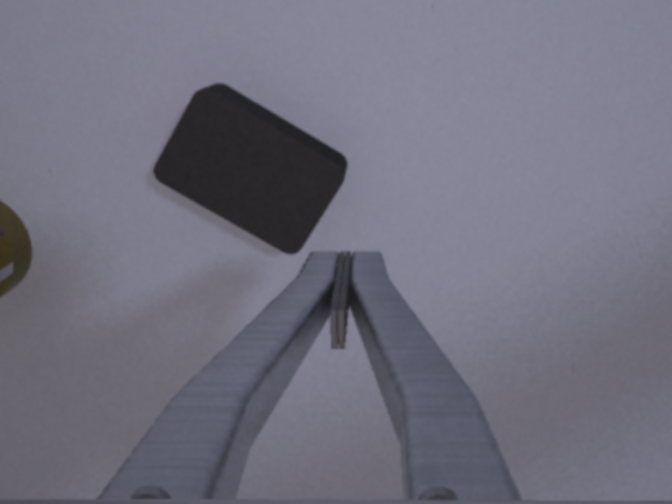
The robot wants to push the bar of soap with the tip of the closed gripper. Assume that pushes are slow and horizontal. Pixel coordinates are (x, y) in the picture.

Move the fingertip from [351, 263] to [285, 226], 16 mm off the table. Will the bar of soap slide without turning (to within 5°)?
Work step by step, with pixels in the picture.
In the picture, it goes mostly left.
The center of mass is at [254, 167].
The push's line passes below the center of mass.
Pushing left, below the center of mass, turns it clockwise.
Answer: No
